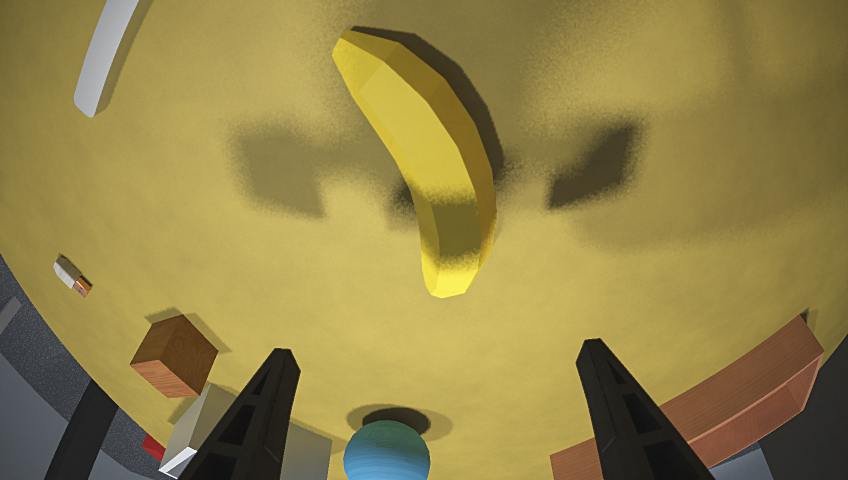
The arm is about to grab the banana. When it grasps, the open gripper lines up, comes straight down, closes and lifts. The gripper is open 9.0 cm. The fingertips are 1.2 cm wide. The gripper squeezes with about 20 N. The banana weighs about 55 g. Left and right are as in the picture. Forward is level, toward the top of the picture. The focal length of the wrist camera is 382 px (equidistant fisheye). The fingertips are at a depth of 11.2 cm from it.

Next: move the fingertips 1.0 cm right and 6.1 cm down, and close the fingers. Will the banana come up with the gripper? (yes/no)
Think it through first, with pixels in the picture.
Open fingertips: [353, 245] and [560, 238]
Their height above the table: 0.7 cm
Way in: clear.
The fingers overlap it by 1.9 cm from their tips.
Width at the pads: 2.9 cm
Once gripped, the pads press on it head-on.
Weight: about 55 g
Center of mass: [437, 182], 3.2 cm horizontally from the middle of where it's gripped
The pads can hold that.
Answer: yes
